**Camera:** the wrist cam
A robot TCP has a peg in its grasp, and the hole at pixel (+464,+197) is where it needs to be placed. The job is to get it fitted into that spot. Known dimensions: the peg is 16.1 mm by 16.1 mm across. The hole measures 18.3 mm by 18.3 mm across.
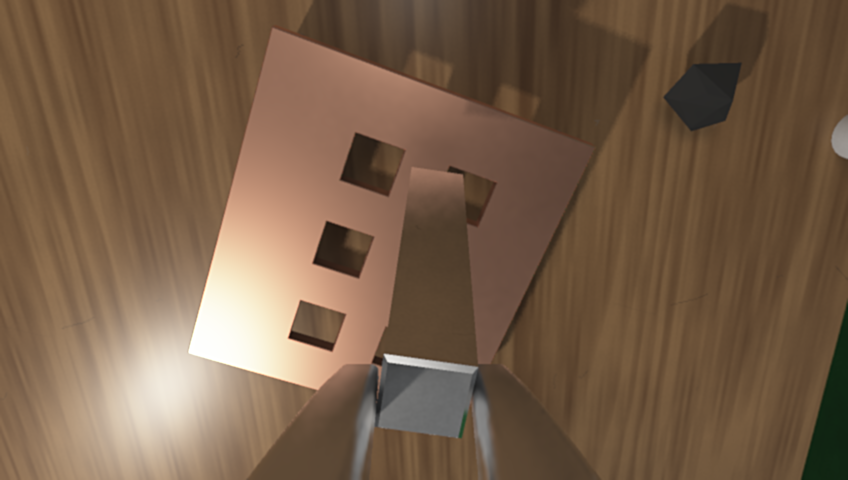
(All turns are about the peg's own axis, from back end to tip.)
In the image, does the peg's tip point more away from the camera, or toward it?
Away
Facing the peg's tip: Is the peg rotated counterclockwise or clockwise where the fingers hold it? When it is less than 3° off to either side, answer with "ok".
Counterclockwise
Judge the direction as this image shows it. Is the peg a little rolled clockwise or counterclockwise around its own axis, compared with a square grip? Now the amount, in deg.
8° clockwise
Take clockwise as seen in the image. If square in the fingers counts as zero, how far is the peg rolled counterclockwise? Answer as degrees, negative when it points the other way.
-8
